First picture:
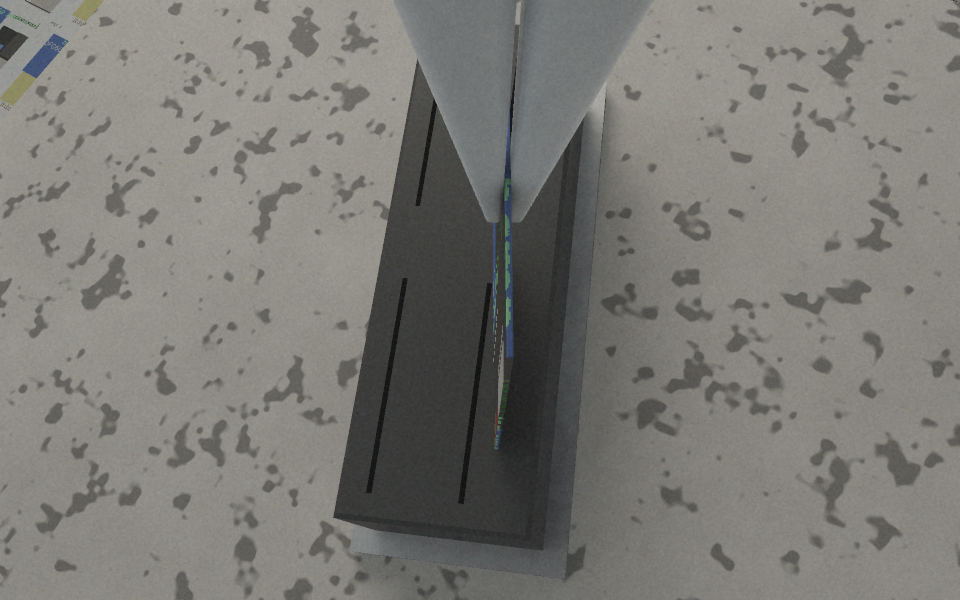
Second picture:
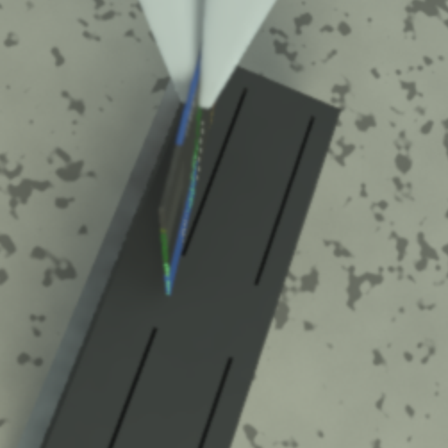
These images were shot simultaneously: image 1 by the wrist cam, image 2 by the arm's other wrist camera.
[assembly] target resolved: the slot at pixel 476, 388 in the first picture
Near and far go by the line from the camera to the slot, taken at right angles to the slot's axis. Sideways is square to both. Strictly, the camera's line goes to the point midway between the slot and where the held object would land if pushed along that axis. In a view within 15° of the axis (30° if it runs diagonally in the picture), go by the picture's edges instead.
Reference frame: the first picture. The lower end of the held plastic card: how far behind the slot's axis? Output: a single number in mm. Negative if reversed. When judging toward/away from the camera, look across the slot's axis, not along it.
+8

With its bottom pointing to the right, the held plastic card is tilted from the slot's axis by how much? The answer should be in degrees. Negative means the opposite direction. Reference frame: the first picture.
-7

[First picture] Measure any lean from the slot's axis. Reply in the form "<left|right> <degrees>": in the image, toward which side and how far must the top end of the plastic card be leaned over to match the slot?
left 7

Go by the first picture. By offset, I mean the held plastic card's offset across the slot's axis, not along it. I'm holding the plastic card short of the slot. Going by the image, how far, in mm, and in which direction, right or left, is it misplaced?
10 mm, right

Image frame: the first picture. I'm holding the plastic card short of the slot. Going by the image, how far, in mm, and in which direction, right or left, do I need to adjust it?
10 mm, left

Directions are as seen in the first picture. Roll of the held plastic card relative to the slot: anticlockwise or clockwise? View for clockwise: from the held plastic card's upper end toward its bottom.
Anticlockwise

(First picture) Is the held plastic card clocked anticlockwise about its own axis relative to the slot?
Yes

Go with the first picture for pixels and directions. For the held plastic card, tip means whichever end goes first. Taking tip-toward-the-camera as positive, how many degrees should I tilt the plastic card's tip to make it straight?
6 degrees

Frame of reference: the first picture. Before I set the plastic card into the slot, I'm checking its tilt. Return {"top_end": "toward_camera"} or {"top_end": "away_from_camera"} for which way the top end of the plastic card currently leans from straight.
{"top_end": "toward_camera"}

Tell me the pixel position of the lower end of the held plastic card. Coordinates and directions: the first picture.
[495, 337]

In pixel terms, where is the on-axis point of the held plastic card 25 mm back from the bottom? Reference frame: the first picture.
[497, 305]

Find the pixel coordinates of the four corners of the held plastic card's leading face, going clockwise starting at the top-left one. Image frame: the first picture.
[492, 239], [496, 239], [498, 444], [494, 444]

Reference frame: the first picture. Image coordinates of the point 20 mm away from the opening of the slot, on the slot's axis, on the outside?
[461, 364]

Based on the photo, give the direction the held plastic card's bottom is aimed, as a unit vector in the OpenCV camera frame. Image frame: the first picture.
[-0.01, 0.32, 0.95]

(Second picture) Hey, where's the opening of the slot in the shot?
[215, 168]

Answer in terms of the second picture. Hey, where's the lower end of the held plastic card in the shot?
[191, 200]

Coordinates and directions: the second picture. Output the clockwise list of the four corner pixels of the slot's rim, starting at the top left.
[243, 90], [247, 91], [186, 253], [181, 251]

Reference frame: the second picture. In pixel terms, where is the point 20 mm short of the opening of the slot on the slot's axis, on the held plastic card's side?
[230, 149]

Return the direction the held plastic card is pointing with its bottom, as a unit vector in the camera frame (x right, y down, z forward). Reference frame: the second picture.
[-0.01, 0.32, 0.95]

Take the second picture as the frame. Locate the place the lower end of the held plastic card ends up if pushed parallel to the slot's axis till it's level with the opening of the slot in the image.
[189, 202]

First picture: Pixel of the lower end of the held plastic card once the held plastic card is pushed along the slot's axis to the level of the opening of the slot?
[496, 340]

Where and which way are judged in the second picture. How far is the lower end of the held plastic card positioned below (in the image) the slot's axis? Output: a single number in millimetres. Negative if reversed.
+10

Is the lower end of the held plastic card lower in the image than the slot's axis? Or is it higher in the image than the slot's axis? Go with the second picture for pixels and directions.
Lower
